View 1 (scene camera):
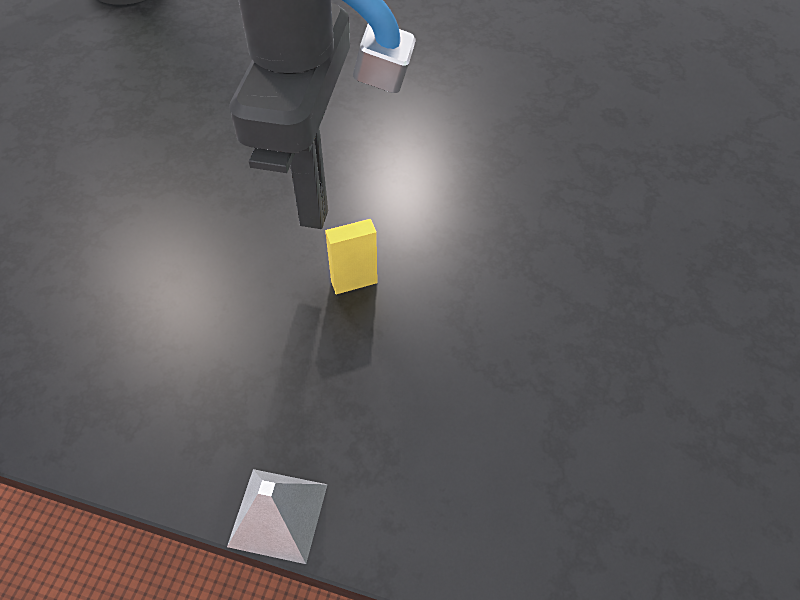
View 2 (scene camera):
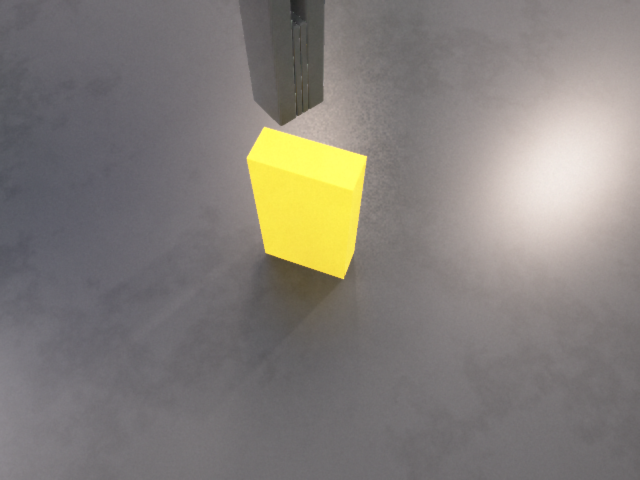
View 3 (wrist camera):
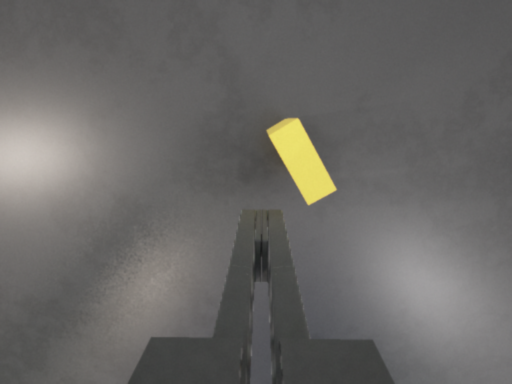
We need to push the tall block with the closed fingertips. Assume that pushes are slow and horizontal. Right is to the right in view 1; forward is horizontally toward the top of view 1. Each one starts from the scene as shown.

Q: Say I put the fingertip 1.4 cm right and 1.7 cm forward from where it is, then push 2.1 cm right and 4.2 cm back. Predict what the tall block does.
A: It starts to tip over.

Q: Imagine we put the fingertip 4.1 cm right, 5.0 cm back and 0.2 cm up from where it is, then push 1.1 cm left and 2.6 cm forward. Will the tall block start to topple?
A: Yes

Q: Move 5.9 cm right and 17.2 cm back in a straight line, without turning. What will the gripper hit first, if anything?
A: The tall block
